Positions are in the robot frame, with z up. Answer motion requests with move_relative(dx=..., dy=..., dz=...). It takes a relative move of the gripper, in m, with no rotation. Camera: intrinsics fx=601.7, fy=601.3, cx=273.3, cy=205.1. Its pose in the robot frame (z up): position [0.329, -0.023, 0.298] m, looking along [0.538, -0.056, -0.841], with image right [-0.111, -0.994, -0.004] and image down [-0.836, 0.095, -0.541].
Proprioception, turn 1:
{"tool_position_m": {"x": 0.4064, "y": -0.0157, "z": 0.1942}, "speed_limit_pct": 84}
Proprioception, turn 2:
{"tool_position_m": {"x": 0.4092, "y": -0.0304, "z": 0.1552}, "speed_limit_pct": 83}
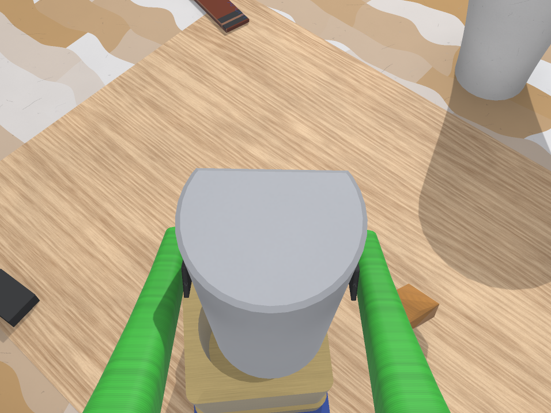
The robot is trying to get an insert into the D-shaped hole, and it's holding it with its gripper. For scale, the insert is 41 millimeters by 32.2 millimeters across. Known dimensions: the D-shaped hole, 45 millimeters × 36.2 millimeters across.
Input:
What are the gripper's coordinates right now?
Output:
{"x": 0.4092, "y": -0.0304, "z": 0.1552}
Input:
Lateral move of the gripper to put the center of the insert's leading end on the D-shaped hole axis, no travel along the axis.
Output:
move_relative(dx=0.0038, dy=0.0054, dz=0.0006)
